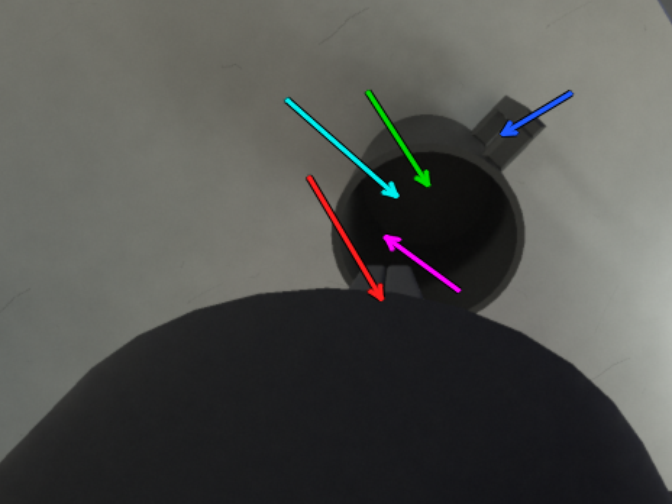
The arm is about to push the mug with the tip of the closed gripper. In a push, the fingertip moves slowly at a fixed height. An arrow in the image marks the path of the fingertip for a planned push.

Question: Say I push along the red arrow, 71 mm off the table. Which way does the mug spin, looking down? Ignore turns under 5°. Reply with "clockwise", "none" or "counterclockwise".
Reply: counterclockwise
